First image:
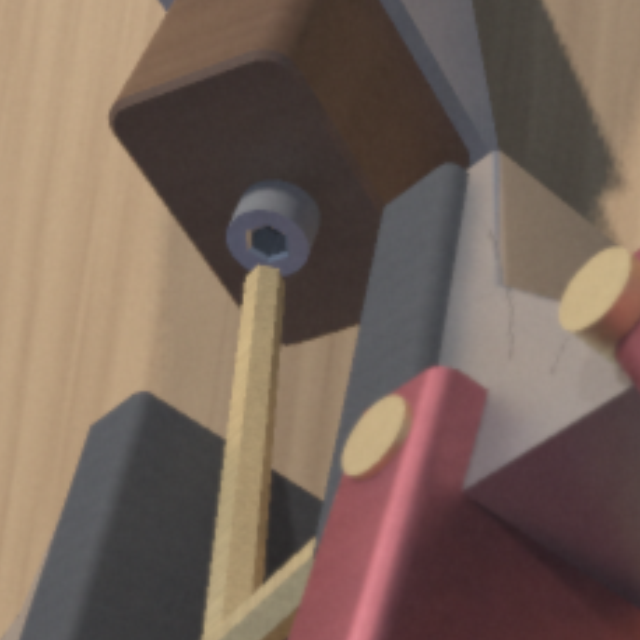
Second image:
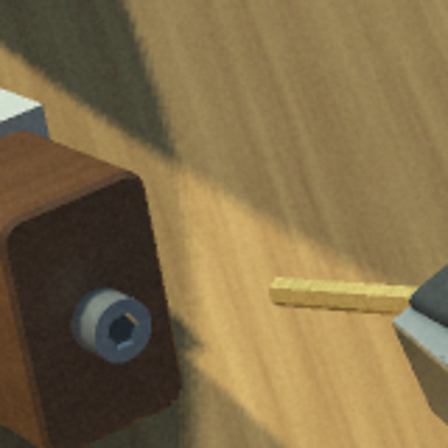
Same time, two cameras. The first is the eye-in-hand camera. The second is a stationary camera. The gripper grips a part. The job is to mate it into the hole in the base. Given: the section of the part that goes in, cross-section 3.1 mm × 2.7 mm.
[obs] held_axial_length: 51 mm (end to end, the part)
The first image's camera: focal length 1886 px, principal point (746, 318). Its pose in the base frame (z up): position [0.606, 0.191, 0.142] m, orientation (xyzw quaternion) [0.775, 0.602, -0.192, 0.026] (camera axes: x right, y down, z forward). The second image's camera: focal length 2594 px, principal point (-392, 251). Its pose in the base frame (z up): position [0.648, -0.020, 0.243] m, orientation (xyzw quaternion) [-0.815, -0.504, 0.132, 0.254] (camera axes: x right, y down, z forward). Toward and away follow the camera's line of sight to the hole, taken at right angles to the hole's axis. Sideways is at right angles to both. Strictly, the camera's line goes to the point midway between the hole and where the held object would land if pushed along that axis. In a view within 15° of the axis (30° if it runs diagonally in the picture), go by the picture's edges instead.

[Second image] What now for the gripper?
Tilt the part's rear end 15 degrees toward the bottom of the picture and 9 degrees to the near side, pivoting on its tip. Roll it 18 degrees clockwise, as seen from its rear end. Shift the part 11 mm toward the bottom of the picture and 2 mm to the near side. Then slide it straight in.

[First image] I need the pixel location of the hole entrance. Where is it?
(267, 243)

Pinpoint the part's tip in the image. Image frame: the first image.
(265, 280)

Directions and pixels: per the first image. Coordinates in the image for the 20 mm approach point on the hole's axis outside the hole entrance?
(207, 387)

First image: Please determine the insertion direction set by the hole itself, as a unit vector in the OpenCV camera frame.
[0.05, -0.62, 0.79]

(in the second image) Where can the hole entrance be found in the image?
(123, 330)

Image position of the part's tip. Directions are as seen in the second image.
(276, 291)

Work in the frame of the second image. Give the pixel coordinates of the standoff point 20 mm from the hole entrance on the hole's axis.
(231, 384)

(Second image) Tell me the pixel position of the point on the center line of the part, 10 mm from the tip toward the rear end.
(355, 297)

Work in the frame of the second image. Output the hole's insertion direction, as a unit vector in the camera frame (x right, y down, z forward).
[-0.38, -0.25, 0.89]

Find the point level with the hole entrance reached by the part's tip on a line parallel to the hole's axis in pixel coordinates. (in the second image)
(178, 249)

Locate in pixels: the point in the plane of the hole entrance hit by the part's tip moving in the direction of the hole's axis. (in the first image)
(315, 158)

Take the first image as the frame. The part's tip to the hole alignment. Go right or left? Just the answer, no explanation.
left

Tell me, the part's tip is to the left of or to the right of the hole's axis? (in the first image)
right
